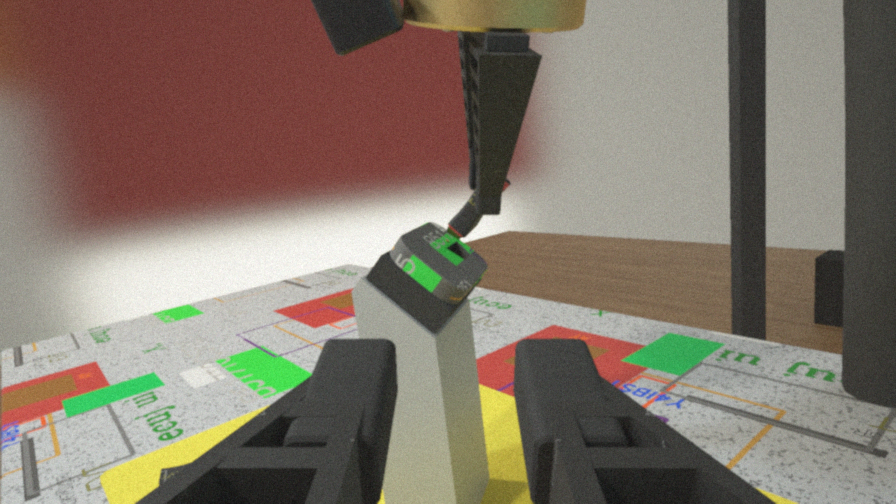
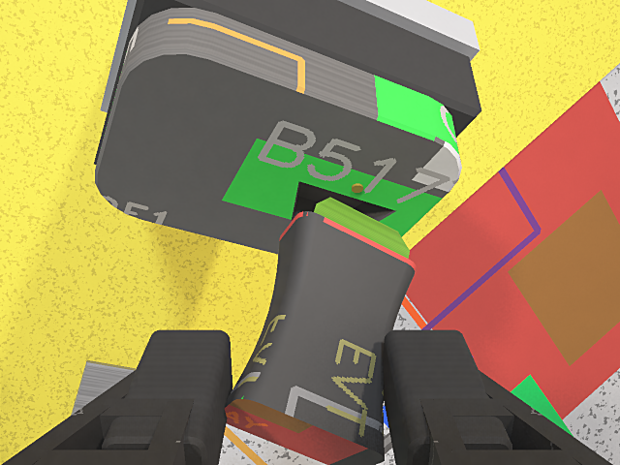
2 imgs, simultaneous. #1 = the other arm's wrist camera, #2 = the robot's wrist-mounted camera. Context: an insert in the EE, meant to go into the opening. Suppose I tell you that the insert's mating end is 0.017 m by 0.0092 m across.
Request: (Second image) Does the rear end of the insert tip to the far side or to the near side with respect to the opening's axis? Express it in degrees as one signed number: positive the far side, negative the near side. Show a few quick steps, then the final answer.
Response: If it were straight, the insert would be seen about 54° from end-on
It's seen about 51° from end-on
Its rear end leans 54 - 51 = 3° to the near side, so its tip points to the far side
Answer: -3

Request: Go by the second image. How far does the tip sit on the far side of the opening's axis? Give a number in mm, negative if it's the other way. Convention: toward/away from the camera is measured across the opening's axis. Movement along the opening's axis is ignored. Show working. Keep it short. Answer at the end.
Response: The second image: tip at (354,224), opening at (334,213)
The first image: tip at (456,232), opening at (459,250)
Let g be the gap along the axis, d the offset away from the second image's camera, and s the offset to the right in the second image
s ≈ 3.4 mm
In the second image it looks 2.0 mm out along the axis: 0.8 g + 0.6 d - 0.01 s = 2.0
In the first image it looks -6.9 mm across the axis (right is positive): 0.91 d - 0.41 s = -6.9
Solving: g = 7.1 mm, d = -6.1 mm
Answer: -6.1

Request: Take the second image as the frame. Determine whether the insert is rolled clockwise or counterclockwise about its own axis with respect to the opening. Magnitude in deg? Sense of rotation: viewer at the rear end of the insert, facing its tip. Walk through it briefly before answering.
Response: Across its tip, its midline runs from (322,208) to (386,240)
Matched to the opening, that would run from (322,208) to (386,241)
So it's rolled about 1° counterclockwise
Answer: counterclockwise, 1 deg

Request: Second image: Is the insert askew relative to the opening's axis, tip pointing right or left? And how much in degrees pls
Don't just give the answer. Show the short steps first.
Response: Tip at (354,224)
30 mm back along its center line: (312,390)
If it were straight, that would be at (364,400)
The difference has a component of 51.9 px left
At about 7.28 px/mm, that's 51.9 / 7.28 = 7.1 mm
Its rear end leans asin(7.1 / 30) = 14° that way, so its tip points right
Answer: right, 14 deg

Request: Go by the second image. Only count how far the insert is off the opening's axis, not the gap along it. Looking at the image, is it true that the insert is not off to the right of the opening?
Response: No

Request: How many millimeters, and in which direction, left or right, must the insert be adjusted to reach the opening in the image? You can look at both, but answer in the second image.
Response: 3.4 mm, left
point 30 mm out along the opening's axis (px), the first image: (492,205)
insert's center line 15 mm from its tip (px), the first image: (472,212)
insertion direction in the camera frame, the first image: [-0.56, 0.75, 0.35]
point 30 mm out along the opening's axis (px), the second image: (340,369)
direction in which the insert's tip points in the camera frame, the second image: [0.24, -0.77, 0.59]
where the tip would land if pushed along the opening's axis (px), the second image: (352,191)
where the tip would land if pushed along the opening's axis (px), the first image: (449,242)

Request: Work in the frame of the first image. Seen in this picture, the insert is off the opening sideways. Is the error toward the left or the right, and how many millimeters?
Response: Toward the left, 6.9 mm

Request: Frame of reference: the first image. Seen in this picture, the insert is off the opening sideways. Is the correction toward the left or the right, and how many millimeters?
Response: Toward the right, 6.9 mm
